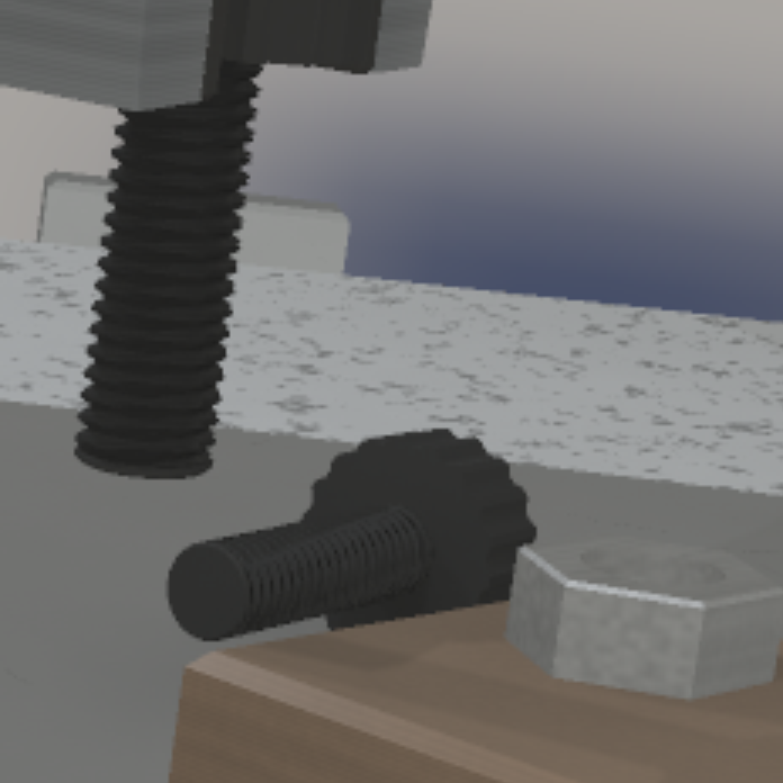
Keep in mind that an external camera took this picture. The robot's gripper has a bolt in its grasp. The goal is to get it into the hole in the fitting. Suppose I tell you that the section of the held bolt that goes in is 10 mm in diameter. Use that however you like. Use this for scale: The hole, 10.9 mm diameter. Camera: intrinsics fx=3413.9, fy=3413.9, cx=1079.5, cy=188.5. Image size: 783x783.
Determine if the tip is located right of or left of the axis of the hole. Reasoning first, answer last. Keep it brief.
Tip at x=142, y=462, hole at x=652, y=566
Gap along the axis ≈ 3.5 mm
Pushed straight in, it lands at x=136, y=509
Its miss has a component of 519.3 px left
Scale that way ≈ 13.87 px/mm
Offset = 519.3 / 13.87 = 37.4 mm
Answer: Left

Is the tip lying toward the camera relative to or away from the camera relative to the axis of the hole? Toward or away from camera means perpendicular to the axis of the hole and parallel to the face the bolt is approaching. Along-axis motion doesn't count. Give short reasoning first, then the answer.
Tip at x=142, y=462, hole at x=652, y=566
Gap along the axis ≈ 3.5 mm
Pushed straight in, it lands at x=136, y=509
Its miss has a component of 5.5 px toward the camera
Scale that way ≈ 3.16 px/mm
Offset = 5.5 / 3.16 = 1.7 mm
Answer: Toward
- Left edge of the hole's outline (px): x=580, y=557
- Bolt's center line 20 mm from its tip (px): x=177, y=190
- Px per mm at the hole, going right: 13.5
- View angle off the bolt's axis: 76°
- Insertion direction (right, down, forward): [-0.16, 0.98, 0.10]
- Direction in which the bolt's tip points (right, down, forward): [-0.16, 0.98, 0.13]
